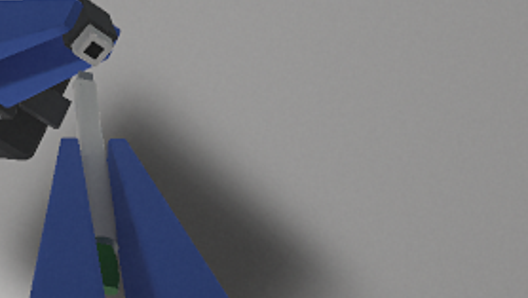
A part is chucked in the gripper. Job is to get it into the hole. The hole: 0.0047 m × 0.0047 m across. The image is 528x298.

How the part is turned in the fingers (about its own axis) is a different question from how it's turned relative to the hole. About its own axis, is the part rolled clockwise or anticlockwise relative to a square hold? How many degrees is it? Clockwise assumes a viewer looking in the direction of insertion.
Hard to tell from this view: probably between 24° clockwise and 12° anticlockwise. A closer look or another angle would help.
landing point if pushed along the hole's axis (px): (80, 63)
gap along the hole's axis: 8.1 mm
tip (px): (83, 76)

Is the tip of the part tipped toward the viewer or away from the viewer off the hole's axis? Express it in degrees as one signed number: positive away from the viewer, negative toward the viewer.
-3

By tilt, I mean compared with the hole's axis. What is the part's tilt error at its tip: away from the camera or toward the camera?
The tip is off by 3° toward the camera.

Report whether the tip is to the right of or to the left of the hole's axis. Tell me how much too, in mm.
left, 4.9 mm

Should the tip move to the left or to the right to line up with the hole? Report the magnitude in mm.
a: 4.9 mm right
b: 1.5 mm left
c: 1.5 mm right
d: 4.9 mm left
a

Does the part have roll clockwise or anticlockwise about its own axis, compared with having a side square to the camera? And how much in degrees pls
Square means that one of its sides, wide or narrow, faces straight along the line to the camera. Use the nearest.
Hard to tell from this view: somewhere between 43° clockwise and 7° clockwise. A closer look or another angle would help.

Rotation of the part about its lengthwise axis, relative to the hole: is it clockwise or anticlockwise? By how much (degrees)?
Hard to tell from this view: somewhere between 11° anticlockwise and 47° anticlockwise. I'd look again from closer, or from another side.
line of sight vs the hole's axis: 28°

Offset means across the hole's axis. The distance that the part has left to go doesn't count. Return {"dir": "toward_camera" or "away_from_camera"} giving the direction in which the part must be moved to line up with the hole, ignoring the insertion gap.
{"dir": "toward_camera"}

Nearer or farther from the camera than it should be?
farther

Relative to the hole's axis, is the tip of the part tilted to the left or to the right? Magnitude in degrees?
right, 5°
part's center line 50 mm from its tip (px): (96, 199)
